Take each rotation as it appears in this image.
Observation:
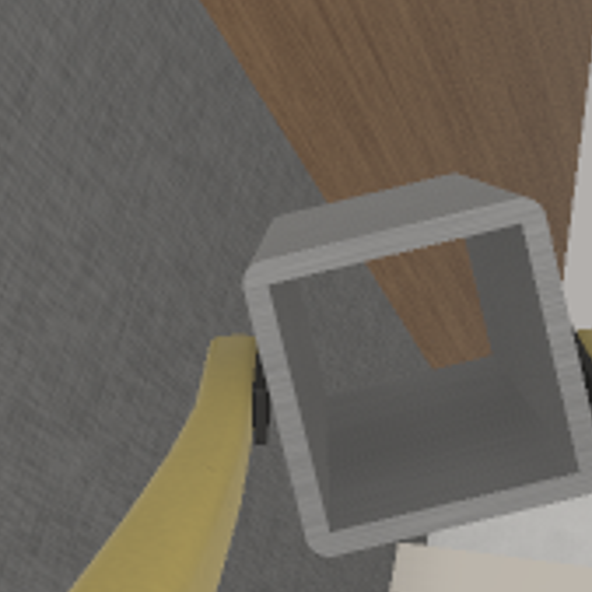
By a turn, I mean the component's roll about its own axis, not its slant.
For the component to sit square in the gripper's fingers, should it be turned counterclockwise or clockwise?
clockwise
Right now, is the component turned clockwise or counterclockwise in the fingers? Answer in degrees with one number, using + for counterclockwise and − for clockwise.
12.7
